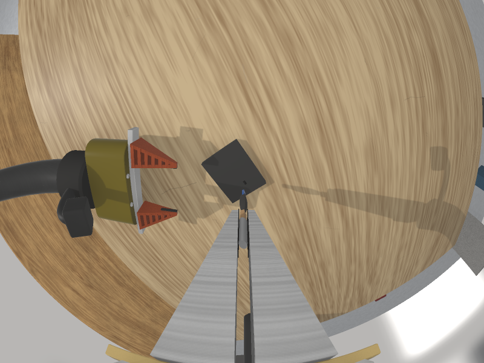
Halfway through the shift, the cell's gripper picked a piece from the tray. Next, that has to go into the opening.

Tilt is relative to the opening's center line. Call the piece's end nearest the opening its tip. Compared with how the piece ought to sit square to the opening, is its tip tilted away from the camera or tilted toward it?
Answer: Toward it

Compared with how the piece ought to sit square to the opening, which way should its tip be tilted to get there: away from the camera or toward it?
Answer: Away from the camera

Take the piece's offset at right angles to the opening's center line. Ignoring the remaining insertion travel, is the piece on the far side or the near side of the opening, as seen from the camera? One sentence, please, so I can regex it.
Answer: It is on the near side.

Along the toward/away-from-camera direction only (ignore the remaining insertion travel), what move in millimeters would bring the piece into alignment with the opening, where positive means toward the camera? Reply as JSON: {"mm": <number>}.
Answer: {"mm": -2}

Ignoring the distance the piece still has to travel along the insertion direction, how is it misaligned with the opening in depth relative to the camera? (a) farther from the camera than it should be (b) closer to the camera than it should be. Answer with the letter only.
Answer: b
